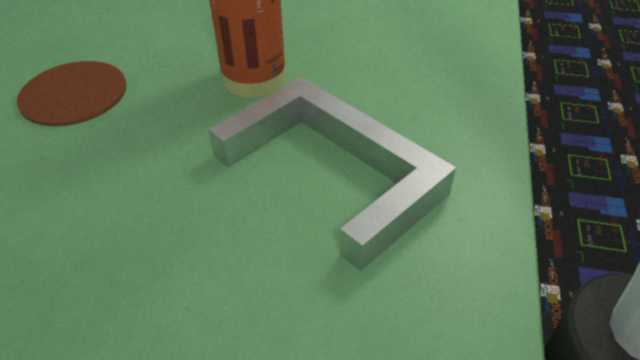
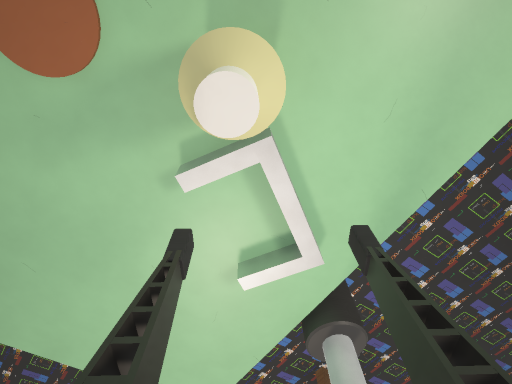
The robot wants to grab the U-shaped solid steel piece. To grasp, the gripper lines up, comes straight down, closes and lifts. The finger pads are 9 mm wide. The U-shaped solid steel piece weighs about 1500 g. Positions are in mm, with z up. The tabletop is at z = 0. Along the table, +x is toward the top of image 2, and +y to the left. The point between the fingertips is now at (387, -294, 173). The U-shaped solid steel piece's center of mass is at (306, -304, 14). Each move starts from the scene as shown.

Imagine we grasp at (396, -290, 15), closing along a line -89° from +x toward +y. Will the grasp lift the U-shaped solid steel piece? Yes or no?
No

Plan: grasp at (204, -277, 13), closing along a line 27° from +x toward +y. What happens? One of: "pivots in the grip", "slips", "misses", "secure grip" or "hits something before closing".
pivots in the grip

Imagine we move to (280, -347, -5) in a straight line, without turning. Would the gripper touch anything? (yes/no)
yes
